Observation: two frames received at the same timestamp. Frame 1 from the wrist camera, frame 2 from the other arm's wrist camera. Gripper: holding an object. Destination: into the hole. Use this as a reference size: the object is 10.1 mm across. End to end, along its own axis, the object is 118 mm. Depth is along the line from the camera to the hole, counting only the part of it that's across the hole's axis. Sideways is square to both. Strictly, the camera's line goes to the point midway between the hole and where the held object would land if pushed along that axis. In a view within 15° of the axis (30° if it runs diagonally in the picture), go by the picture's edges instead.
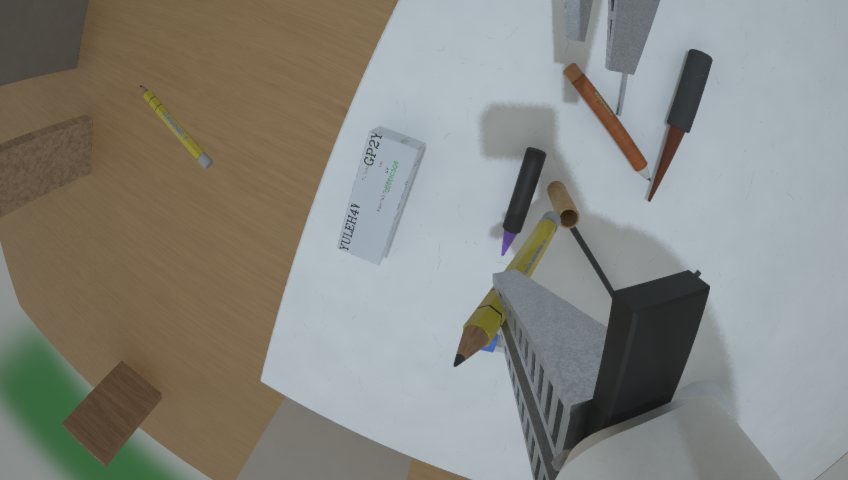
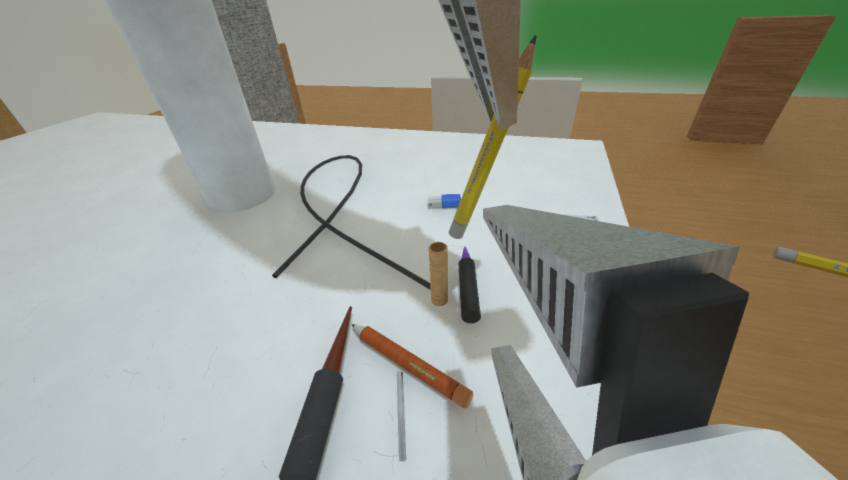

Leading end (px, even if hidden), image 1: (552, 219)
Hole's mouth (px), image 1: (568, 218)
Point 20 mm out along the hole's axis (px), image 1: (574, 233)
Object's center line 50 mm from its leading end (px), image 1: (526, 260)
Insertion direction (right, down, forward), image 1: [0.19, -0.43, 0.88]
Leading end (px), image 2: (455, 235)
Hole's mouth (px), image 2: (438, 247)
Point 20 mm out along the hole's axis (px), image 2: (437, 222)
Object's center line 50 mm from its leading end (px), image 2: (483, 165)
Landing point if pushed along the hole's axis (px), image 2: (455, 246)
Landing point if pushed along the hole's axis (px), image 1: (549, 212)
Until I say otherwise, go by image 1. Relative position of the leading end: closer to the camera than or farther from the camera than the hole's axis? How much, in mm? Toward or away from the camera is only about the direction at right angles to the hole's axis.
Closer, 7.2 mm
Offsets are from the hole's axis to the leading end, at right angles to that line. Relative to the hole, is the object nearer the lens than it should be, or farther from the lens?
Nearer
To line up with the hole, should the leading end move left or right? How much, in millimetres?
Right, 8.9 mm
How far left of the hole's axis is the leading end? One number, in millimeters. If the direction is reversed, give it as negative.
8.9
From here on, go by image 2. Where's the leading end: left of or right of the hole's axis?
Right
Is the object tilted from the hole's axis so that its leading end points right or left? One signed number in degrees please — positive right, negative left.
-19
